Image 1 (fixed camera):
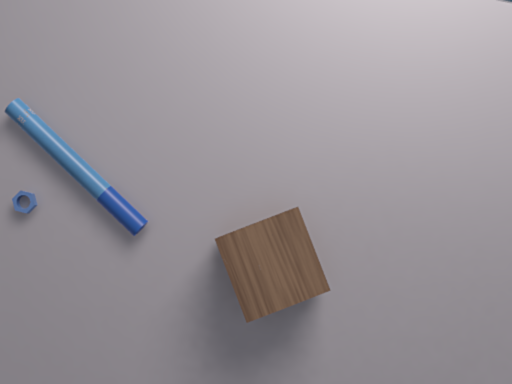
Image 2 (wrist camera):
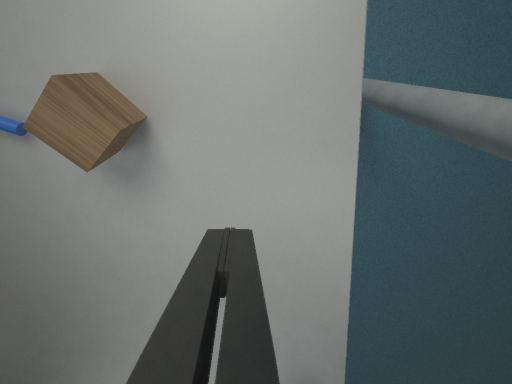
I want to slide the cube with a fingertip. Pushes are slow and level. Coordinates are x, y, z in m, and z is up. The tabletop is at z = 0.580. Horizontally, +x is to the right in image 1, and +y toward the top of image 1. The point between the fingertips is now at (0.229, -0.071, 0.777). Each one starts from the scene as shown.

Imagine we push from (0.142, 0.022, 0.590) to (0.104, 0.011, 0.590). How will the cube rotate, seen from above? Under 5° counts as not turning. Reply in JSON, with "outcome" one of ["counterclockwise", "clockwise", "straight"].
{"outcome": "straight"}

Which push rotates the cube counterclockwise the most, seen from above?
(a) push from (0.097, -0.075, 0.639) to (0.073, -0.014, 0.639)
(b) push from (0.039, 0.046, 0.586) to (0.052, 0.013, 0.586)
(b)

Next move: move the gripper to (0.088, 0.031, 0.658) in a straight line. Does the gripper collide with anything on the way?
No.
